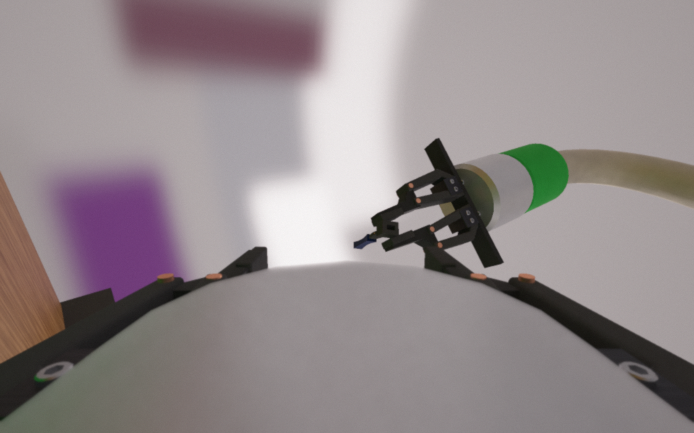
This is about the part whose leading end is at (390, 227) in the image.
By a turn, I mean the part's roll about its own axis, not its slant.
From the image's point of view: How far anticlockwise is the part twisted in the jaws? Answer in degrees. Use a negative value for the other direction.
-26

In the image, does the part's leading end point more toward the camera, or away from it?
toward

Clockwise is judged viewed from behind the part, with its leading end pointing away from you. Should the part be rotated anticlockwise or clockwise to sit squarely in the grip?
clockwise

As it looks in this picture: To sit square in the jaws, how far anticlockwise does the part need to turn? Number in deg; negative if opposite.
26
